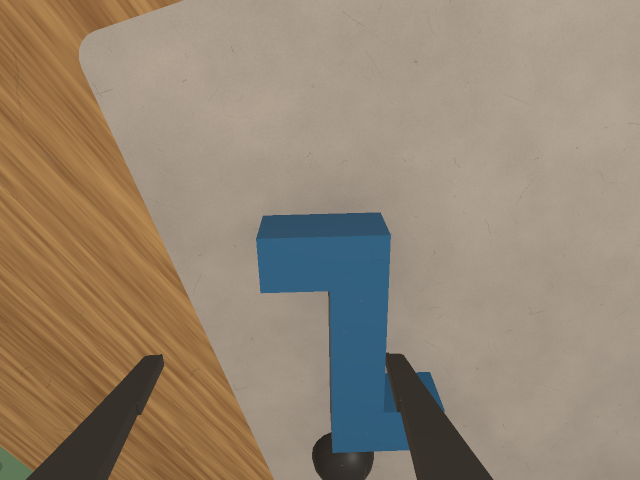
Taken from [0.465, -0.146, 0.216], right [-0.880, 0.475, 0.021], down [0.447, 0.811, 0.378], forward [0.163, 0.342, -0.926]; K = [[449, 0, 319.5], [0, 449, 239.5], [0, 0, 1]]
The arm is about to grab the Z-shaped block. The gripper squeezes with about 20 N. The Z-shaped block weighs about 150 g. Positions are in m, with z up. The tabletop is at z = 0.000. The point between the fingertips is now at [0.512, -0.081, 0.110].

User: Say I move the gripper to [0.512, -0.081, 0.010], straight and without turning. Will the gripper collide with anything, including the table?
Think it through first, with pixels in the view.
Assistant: Path of the gripper's tip: [275, 358] to [289, 231]
Height above the table: 0.110 m to 0.010 m
After 0.079 m, a finger hits the Z-shaped block at [359, 245].
Answer: Yes.
